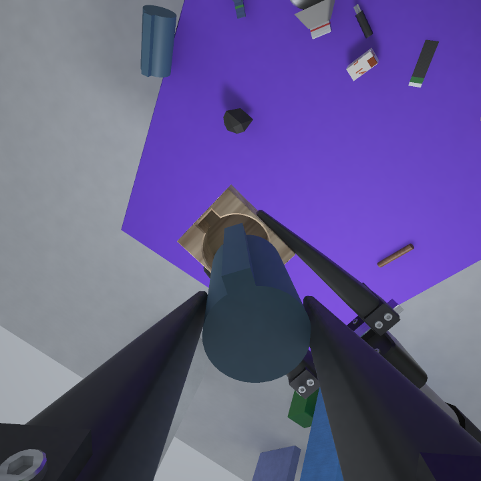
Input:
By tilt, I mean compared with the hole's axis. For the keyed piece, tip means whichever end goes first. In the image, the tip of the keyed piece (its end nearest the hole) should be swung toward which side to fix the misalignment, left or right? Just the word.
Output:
right
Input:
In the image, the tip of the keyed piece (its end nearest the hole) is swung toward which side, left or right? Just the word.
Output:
left
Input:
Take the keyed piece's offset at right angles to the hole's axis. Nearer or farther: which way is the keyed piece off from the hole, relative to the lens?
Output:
Farther
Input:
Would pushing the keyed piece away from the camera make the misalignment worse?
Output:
Yes
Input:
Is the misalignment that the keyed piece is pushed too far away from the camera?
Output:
Yes
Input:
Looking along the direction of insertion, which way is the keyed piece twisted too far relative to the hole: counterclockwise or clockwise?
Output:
clockwise
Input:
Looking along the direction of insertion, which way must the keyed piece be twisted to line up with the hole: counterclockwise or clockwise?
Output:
counterclockwise
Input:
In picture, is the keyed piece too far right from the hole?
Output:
Yes
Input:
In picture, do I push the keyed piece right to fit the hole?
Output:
No
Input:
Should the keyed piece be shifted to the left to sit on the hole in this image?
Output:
Yes
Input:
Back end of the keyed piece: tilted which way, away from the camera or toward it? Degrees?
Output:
Away from the camera, 3°
